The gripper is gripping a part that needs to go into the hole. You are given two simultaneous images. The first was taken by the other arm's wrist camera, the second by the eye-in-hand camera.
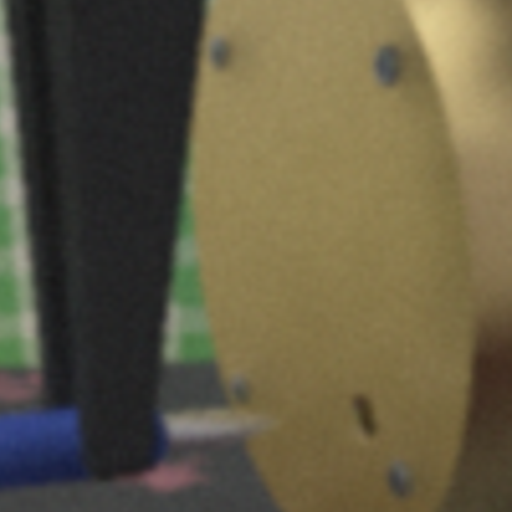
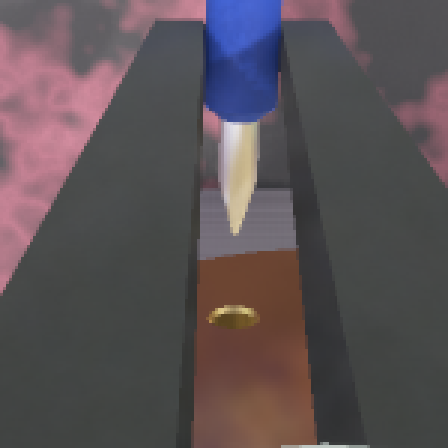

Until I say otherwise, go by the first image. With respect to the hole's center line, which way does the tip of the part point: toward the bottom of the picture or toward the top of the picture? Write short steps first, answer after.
Tip at (277, 422)
30 mm back along its center line: (63, 446)
If it were straight, that would be at (66, 459)
The difference has a component of 13.8 px toward the top of the picture
At about 7.64 px/mm, that's 13.8 / 7.64 = 1.8 mm
Its tail end leans asin(1.8 / 30) = 3° that way, so its tip points toward the bottom of the picture
=> Down
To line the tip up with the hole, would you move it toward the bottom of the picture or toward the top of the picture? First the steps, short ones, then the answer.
Tip at (277, 422), hole at (363, 419)
Gap along the axis ≈ 12.8 mm
Pushed straight in, it lands at (362, 407)
Its miss has a component of 11.7 px toward the top of the picture
Scale that way ≈ 7.26 px/mm
Offset = 11.7 / 7.26 = 1.6 mm
=> Down
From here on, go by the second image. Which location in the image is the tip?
(235, 233)
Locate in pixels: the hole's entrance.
(233, 316)
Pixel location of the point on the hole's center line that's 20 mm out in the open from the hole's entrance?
(234, 177)
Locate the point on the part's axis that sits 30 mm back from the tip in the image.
(243, 15)
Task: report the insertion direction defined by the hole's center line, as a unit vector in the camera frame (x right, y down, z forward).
[0.00, 0.98, 0.21]
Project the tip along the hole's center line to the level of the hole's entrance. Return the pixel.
(234, 322)
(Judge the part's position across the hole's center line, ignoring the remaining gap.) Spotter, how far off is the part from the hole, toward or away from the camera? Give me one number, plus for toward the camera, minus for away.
+1.6 mm
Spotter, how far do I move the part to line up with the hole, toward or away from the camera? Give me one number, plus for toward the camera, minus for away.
-1.6 mm
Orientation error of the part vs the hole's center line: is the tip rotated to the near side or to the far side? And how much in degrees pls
Far side, 3°
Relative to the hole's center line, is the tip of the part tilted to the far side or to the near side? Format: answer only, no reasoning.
Far side
